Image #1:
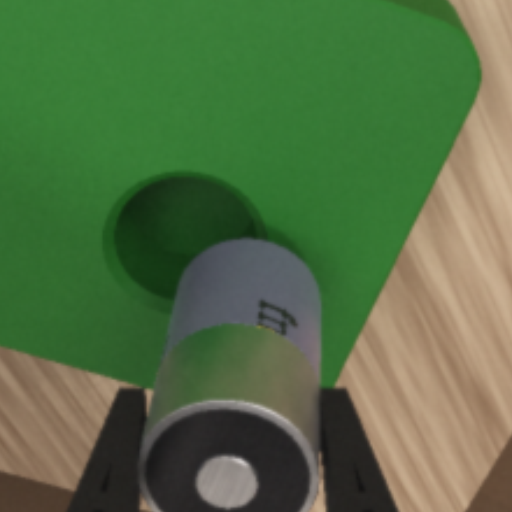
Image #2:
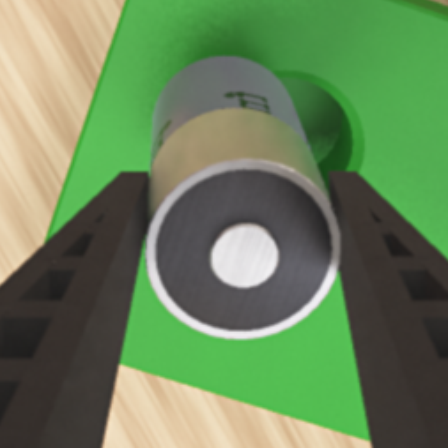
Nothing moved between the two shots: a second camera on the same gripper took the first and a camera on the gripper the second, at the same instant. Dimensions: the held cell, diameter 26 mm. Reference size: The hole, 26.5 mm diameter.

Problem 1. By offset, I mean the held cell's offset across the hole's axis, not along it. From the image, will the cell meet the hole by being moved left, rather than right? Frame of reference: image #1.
Yes
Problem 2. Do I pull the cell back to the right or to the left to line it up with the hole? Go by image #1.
left
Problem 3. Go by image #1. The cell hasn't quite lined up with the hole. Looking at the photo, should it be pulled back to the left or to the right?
It should be pulled back to the left.
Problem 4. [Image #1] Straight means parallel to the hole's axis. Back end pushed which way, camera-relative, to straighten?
Away from the camera.
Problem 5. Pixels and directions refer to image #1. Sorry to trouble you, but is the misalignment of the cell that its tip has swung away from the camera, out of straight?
Yes
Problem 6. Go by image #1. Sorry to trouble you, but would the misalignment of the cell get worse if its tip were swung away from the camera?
Yes
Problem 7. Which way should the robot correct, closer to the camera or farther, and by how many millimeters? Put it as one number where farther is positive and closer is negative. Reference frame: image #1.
-6.5 mm
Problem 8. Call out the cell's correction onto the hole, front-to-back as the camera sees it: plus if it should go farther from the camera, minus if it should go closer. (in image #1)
-6.5 mm
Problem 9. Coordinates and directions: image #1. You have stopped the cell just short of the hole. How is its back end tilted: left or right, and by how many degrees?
Left, 3°
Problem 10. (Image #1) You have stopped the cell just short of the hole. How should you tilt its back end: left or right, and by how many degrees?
Right, 3°
